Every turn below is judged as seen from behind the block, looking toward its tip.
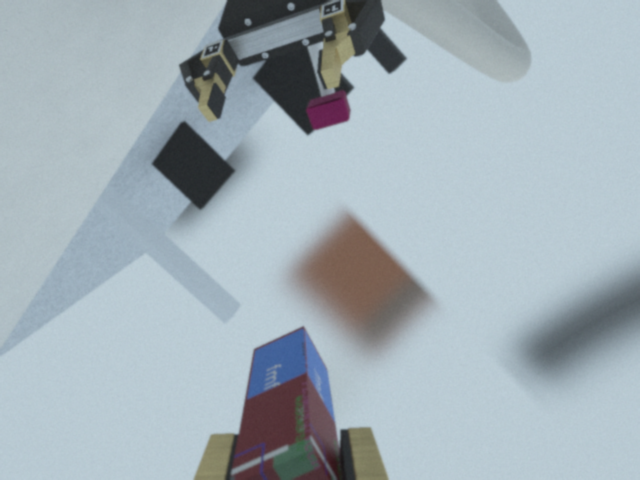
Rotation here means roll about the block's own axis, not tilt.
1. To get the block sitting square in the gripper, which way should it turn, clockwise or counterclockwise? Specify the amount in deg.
25° clockwise
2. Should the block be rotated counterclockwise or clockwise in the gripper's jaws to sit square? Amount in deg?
25° clockwise
